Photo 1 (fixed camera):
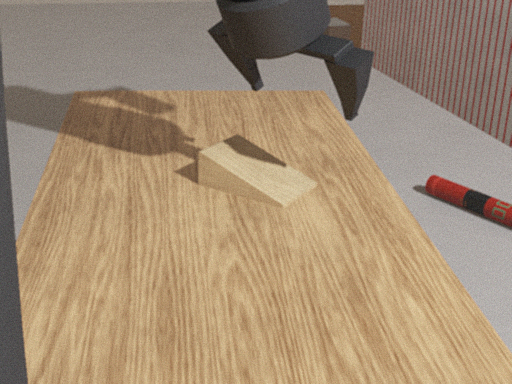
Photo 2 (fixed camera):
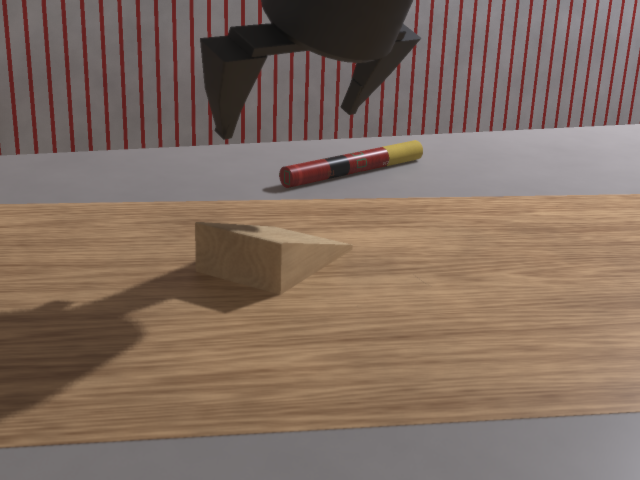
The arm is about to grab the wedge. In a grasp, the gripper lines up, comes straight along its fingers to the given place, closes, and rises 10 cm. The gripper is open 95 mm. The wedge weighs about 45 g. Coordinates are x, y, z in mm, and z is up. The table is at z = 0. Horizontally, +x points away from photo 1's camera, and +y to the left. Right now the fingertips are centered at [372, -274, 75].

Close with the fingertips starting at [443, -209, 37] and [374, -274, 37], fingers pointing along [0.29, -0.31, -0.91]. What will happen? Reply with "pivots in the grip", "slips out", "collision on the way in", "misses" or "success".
misses

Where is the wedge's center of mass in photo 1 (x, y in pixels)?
[247, 171]
